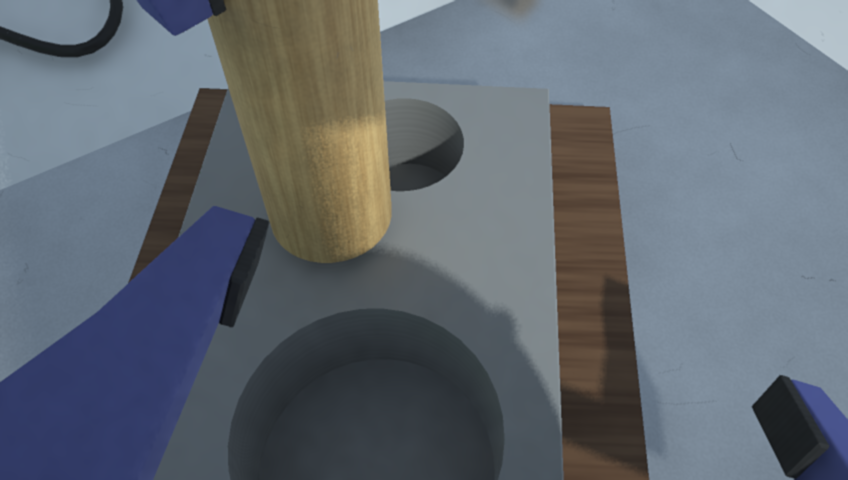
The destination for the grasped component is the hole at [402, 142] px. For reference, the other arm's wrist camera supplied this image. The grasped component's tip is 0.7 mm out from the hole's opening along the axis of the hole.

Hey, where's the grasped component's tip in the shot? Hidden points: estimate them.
(332, 218)

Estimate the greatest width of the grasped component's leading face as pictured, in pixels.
103 px

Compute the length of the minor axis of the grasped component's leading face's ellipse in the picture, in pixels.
80 px

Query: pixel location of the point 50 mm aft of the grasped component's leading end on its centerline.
(301, 48)

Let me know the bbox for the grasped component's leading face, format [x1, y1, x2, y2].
[280, 179, 383, 260]

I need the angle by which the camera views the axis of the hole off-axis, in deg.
42 degrees

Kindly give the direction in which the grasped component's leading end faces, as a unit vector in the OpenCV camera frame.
[-0.01, 0.59, 0.81]

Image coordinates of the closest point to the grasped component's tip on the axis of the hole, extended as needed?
(402, 140)

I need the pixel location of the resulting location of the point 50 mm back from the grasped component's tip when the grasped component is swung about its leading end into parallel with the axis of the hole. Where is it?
(296, 56)

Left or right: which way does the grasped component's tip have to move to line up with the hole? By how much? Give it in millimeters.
right, 19.9 mm

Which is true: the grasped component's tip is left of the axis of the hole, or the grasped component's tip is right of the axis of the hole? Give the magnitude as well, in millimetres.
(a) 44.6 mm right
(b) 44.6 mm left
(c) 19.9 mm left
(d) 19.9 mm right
c

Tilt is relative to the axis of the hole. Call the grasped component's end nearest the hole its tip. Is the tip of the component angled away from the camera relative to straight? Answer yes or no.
no

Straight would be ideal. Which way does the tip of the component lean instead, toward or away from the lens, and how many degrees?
Toward the lens, 2°

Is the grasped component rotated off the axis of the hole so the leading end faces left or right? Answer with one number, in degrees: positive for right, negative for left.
-1

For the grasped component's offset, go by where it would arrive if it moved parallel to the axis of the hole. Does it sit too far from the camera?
No.

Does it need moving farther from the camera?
Yes.
